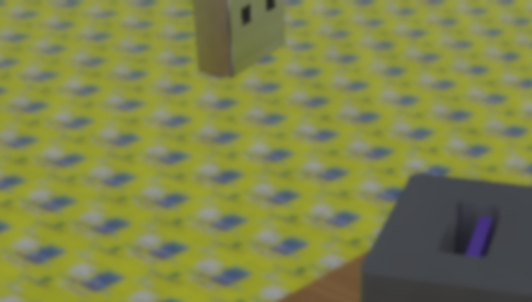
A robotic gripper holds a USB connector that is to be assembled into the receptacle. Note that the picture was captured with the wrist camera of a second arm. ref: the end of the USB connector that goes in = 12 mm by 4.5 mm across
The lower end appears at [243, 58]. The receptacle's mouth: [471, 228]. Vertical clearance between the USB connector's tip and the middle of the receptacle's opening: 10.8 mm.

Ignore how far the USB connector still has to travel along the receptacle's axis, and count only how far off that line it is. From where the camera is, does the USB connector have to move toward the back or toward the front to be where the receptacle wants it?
front
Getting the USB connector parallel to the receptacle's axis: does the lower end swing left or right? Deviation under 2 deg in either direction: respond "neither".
neither
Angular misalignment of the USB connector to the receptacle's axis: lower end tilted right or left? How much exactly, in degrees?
0 deg
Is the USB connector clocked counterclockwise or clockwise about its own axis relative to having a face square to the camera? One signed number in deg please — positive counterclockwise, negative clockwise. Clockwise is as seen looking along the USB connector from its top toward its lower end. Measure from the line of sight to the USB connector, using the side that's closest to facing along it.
-31
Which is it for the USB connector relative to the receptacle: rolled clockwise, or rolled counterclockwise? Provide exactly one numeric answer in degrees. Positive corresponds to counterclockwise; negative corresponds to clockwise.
-11
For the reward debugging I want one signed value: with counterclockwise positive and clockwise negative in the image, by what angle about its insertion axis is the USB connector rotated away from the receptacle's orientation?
-11°
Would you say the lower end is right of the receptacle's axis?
no
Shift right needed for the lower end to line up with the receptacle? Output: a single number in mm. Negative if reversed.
24.3
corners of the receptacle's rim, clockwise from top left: [457, 201], [504, 206], [486, 257], [436, 251]
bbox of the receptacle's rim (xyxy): [436, 201, 504, 257]
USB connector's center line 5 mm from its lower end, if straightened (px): [240, 11]
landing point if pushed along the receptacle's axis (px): [248, 153]
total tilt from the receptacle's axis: 2 deg
